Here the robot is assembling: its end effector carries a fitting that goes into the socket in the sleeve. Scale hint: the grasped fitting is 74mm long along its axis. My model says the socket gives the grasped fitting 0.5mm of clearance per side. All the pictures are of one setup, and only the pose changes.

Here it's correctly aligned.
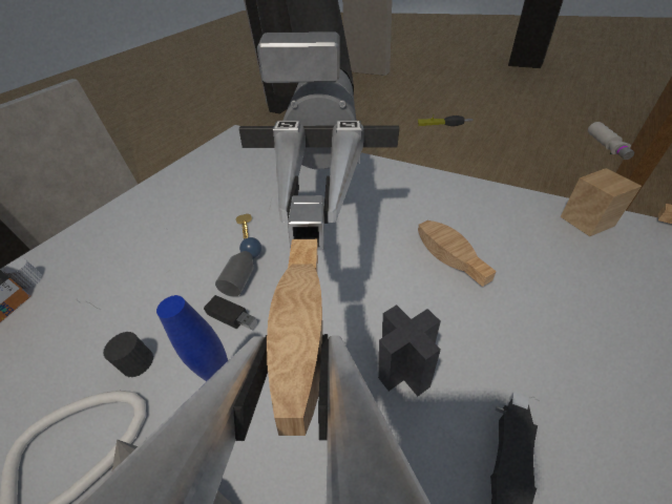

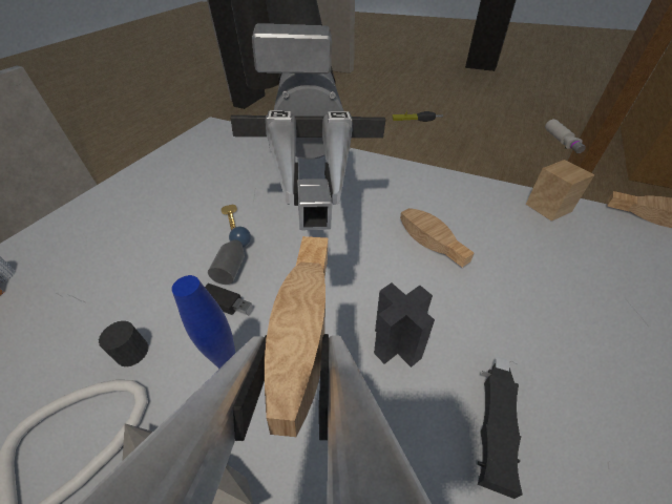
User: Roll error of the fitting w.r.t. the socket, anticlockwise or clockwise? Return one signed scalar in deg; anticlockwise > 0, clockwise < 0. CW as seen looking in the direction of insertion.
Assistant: +1
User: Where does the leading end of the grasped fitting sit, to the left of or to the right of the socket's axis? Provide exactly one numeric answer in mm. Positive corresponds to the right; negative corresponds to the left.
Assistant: -1.4
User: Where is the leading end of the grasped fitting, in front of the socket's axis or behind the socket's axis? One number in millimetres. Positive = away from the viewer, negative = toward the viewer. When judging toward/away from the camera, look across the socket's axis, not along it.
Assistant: +0.1
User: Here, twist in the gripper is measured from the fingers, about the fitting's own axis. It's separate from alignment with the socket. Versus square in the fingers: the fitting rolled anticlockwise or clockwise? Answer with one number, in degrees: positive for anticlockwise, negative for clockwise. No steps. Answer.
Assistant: -2
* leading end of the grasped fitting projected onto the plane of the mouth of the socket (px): (312, 217)
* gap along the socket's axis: 22.6 mm

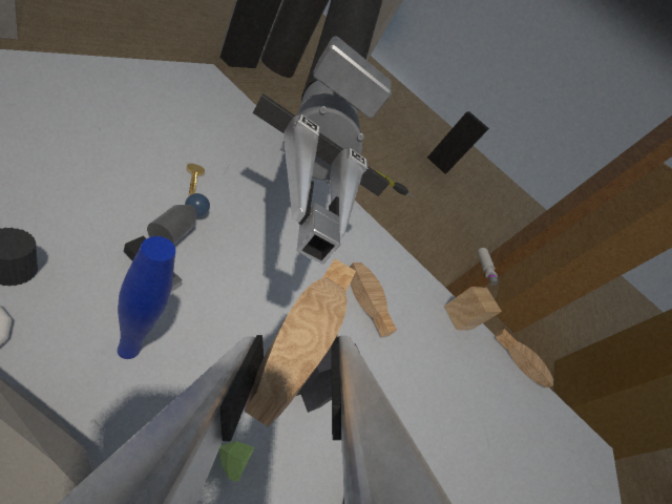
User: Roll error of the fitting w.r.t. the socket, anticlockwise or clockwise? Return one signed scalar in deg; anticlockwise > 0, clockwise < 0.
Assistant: +9
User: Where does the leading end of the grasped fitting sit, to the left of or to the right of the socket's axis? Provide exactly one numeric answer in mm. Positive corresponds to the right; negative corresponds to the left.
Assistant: +9.9
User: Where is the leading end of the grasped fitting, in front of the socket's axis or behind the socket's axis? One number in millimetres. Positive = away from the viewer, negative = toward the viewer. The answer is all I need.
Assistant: +2.4
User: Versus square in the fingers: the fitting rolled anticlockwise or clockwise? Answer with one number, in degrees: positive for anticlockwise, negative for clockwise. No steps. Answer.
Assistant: -28
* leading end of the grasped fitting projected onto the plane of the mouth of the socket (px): (339, 251)
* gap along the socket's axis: 15.0 mm

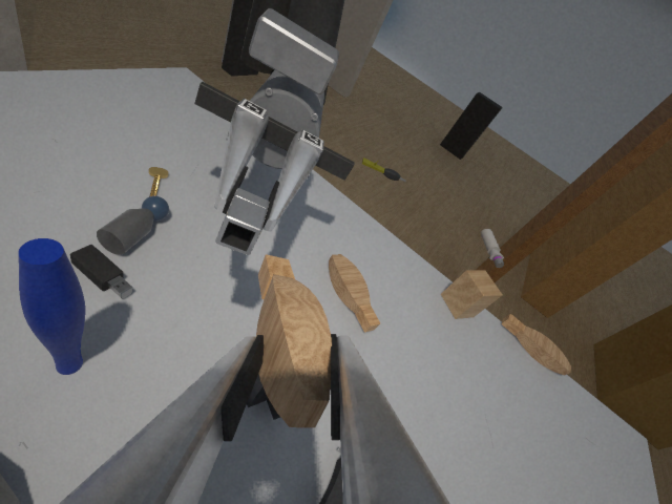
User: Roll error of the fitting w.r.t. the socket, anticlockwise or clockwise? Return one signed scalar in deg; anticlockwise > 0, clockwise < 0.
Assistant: +4
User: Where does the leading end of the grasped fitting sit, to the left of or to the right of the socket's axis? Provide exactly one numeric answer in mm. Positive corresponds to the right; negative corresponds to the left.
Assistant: +17.5
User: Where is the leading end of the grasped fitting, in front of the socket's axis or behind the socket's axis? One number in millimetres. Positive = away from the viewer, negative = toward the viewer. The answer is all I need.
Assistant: +9.3
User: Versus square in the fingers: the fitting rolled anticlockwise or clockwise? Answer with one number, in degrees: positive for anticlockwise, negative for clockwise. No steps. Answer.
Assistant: -23
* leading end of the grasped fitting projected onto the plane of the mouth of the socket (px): (273, 263)
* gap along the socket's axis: 2.3 mm

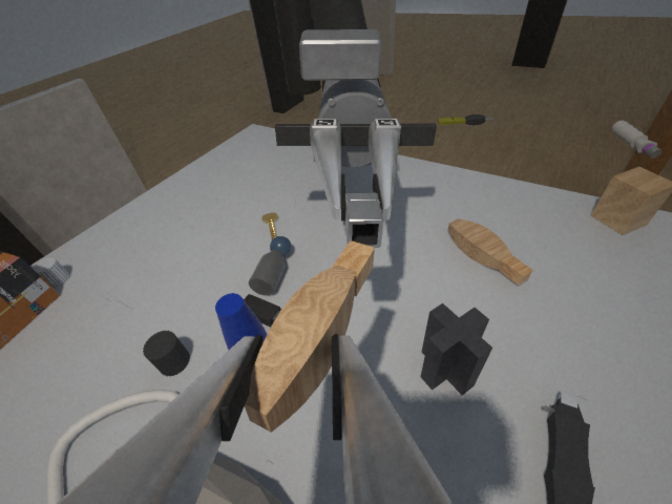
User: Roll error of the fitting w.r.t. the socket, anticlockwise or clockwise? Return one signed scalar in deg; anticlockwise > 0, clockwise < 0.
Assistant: 0
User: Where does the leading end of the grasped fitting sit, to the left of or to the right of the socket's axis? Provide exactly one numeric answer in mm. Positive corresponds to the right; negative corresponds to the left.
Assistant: -2.3
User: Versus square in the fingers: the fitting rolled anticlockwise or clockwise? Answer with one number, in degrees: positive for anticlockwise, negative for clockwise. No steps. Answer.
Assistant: 0
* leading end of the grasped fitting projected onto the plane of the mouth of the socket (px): (359, 234)
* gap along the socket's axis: 13.2 mm

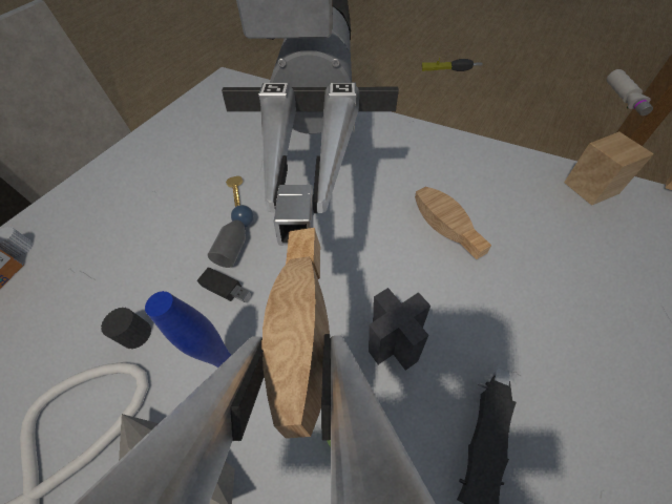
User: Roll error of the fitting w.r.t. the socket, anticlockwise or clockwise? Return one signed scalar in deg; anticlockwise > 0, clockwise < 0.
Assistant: +11
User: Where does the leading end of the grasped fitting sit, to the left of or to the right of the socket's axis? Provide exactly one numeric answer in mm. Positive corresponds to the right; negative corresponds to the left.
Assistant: +5.0
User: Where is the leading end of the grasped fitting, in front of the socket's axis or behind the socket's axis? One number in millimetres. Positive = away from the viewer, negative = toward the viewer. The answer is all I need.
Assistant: -2.4
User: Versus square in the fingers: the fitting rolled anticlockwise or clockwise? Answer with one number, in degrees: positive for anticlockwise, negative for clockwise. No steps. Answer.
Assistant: +11
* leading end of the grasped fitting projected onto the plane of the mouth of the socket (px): (305, 230)
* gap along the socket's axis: 4.5 mm

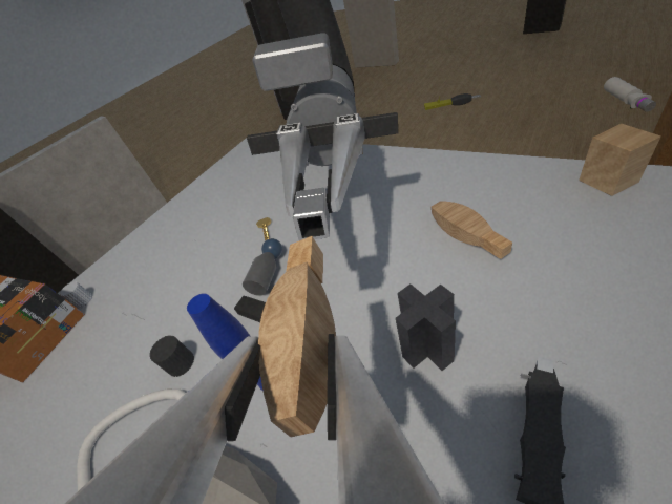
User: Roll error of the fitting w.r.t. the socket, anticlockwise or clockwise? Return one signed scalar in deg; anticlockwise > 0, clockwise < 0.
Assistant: +16
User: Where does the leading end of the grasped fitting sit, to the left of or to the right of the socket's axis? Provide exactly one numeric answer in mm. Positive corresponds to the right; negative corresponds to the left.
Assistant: -1.4
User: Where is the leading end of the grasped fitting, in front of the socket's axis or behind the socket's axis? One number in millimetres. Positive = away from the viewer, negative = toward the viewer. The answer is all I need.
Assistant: -3.0
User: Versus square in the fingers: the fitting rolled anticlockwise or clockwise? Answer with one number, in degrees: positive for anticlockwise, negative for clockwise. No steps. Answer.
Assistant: +25
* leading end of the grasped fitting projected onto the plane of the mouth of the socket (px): (308, 221)
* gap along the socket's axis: 20.8 mm

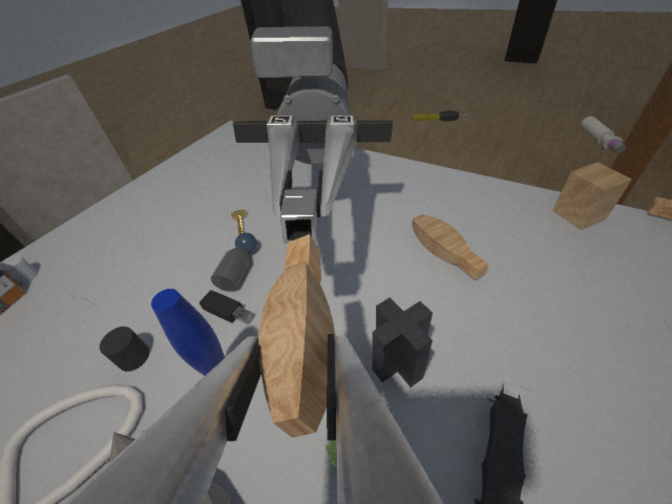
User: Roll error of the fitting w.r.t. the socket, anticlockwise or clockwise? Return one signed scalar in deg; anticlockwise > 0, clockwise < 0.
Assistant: +24
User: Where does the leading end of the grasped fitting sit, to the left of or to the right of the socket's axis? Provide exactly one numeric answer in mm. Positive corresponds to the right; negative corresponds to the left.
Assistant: +3.0
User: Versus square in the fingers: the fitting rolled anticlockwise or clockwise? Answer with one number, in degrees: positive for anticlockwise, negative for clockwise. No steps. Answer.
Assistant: +24
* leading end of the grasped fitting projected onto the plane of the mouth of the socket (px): (305, 230)
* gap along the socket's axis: 11.9 mm
